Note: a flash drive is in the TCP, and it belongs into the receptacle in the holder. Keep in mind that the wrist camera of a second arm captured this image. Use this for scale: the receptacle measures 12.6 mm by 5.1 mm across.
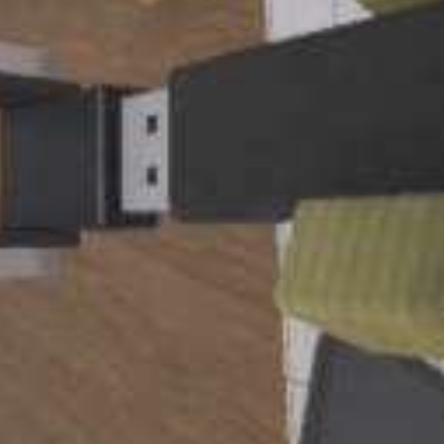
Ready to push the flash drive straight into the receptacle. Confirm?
Yes. It's lined up and straight, so push it straight in.
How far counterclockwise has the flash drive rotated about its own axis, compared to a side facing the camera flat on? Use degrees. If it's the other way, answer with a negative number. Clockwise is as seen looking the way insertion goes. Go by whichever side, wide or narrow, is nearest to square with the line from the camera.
-8.7
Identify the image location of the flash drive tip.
x=138, y=155
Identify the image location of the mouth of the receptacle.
x=131, y=157
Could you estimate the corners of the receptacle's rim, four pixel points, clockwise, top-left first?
x=111, y=98, x=149, y=101, x=150, y=215, x=111, y=215
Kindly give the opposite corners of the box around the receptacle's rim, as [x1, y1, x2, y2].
[111, 98, 150, 215]
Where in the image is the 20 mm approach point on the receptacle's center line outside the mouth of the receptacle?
x=251, y=141
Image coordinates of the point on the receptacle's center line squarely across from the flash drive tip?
x=138, y=156
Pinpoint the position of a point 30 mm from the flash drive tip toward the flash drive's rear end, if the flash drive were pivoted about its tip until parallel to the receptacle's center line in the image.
x=342, y=128
